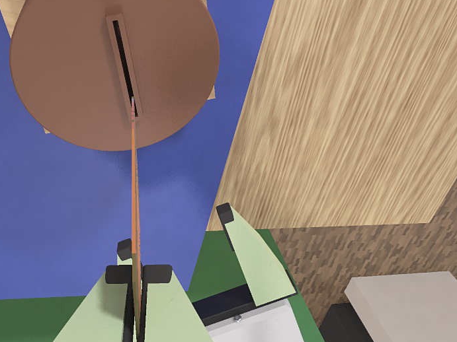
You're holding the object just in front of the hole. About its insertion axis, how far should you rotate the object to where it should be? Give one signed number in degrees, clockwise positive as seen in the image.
-8°
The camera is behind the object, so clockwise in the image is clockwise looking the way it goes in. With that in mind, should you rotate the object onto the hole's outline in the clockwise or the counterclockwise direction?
Rotate it in the counterclockwise direction.
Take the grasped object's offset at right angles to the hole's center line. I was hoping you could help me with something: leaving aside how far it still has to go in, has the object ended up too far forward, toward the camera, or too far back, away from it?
back
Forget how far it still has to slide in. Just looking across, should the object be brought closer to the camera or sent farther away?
closer
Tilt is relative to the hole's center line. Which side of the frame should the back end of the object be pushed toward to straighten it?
Right
